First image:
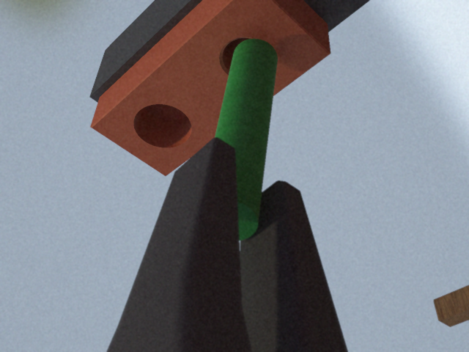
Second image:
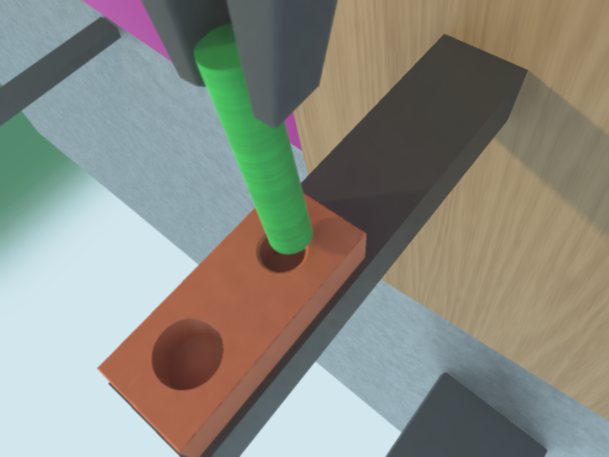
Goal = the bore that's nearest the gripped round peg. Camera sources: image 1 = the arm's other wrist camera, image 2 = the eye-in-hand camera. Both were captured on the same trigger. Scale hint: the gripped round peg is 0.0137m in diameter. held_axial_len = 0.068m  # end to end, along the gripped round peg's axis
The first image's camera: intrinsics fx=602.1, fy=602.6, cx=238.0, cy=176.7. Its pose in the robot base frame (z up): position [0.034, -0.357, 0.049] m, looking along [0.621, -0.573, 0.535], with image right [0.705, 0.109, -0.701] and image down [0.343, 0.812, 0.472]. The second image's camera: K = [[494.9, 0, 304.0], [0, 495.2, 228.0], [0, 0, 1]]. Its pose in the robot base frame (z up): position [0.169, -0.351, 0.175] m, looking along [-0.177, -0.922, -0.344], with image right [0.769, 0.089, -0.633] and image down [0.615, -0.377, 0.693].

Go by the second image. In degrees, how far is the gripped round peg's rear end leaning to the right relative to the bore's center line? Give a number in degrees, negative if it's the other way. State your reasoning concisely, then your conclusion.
Tip at [290, 234]
50 mm back along its center line: [251, 115]
If it were straight, that would be at [268, 122]
The difference has a component of 14.7 px to the left
At about 4.56 px/mm, that's 14.7 / 4.56 = 3.2 mm
Its rear end leans asin(3.2 / 50) = 4° that way, so its tip points to the right
So: -4
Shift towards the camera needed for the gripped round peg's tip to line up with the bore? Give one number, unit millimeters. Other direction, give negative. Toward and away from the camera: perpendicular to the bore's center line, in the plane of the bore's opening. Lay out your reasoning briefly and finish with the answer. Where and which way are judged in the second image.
The second image: tip at [290, 234], bore at [282, 249]
The first image: tip at [255, 58], bore at [245, 59]
Let g be the gap along the axis, d the offset away from the second image's camera, and s the offset to the right in the second image
s ≈ 3.5 mm
In the second image it looks 3.9 mm out along the axis: 0.47 g + 0.88 d - 0.02 s = 3.9
In the first image it looks -0.4 mm out along the axis: 0.58 g - 0.81 d - 0.13 s = -0.4
Solving: g = 3.7 mm, d = 2.6 mm
So: 2.6
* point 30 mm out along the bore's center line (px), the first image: [241, 122]
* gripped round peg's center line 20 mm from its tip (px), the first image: [248, 96]
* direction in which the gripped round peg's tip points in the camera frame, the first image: [0.11, -0.68, 0.73]
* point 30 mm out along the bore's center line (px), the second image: [268, 195]
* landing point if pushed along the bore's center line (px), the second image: [291, 240]
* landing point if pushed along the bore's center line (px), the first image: [255, 51]
